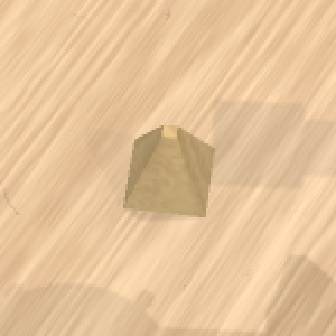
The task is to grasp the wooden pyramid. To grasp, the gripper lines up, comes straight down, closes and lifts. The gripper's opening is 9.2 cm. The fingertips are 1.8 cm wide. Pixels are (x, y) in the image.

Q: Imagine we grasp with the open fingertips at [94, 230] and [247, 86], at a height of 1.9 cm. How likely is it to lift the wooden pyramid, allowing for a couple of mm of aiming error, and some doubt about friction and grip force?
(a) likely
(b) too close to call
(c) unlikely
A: b
